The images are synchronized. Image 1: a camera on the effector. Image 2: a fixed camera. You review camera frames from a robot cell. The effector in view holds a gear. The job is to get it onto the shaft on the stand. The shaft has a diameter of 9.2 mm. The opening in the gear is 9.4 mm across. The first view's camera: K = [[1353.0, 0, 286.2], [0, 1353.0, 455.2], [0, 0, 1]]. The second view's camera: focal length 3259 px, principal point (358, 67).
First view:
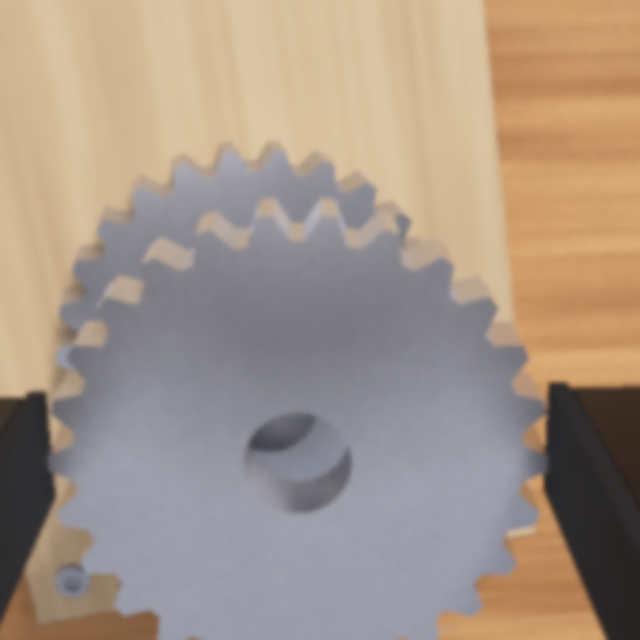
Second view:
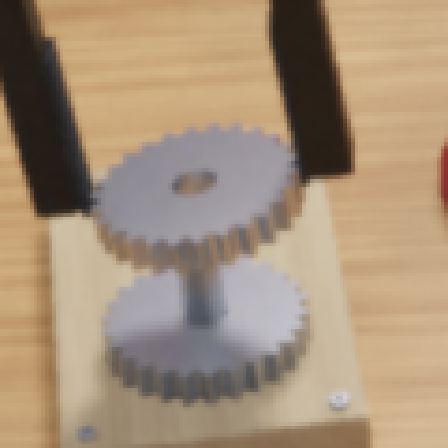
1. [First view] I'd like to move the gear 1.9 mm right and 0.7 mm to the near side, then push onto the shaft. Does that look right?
No. That move goes the wrong way. Tilt the gear's tail end 6° right, pivoting on its leading end. Move the gear 1.9 mm left and 0.7 mm to the near side. Then guide it straight on.
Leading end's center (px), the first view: (298, 433)
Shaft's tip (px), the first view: (270, 407)
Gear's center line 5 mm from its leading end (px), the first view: (297, 453)
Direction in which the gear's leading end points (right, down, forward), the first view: [0.01, -0.36, 0.93]
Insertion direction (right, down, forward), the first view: [-0.09, -0.36, 0.93]
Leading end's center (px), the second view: (202, 213)
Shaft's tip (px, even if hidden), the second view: (195, 239)
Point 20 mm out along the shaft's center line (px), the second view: (186, 157)
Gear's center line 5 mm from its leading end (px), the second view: (197, 192)
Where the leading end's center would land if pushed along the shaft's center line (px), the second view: (205, 240)
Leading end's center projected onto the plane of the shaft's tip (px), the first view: (291, 409)
